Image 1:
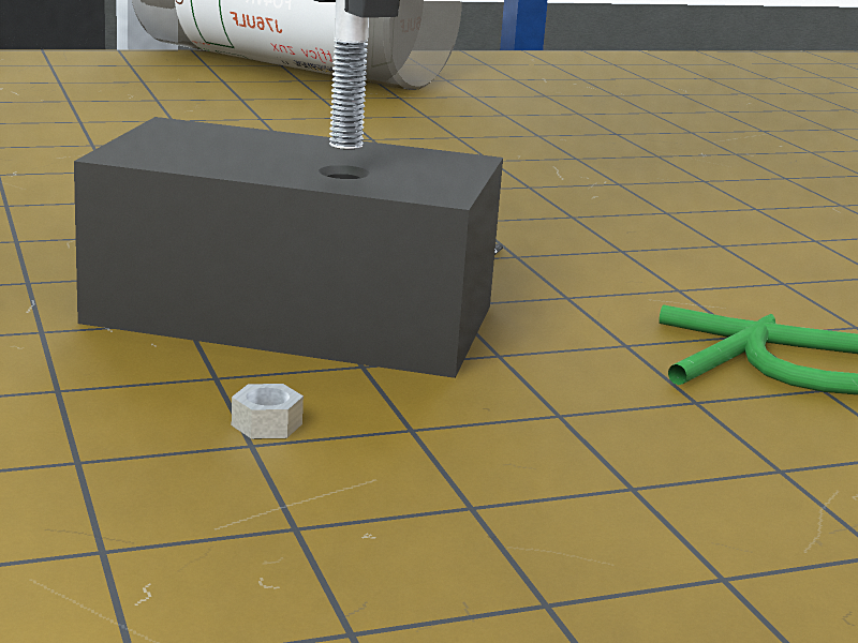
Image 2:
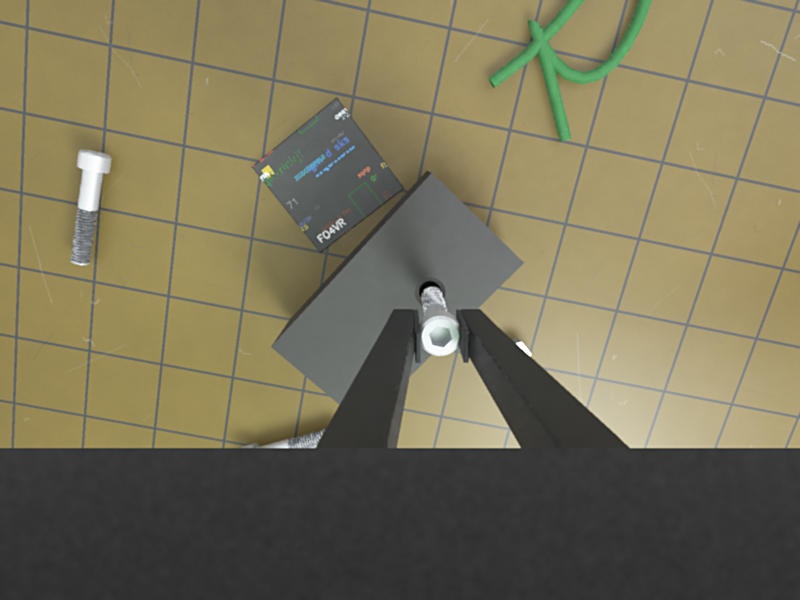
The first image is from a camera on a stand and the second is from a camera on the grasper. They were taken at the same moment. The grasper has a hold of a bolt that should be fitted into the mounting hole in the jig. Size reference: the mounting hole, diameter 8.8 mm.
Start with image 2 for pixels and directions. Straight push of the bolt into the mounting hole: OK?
Yes. It's lined up and straight, so slide it straight in.
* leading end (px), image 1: (346, 145)
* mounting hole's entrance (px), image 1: (344, 172)
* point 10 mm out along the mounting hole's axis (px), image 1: (346, 130)
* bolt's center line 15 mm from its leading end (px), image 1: (349, 82)
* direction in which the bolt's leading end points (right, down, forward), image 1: [-0.07, 0.93, 0.36]
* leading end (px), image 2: (431, 296)
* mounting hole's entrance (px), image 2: (430, 292)
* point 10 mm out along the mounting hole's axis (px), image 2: (431, 298)
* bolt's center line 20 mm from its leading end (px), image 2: (434, 310)
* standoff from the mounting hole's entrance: 0.0065 m
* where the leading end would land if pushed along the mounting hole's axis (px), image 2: (431, 292)
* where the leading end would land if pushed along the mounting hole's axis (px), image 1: (344, 172)
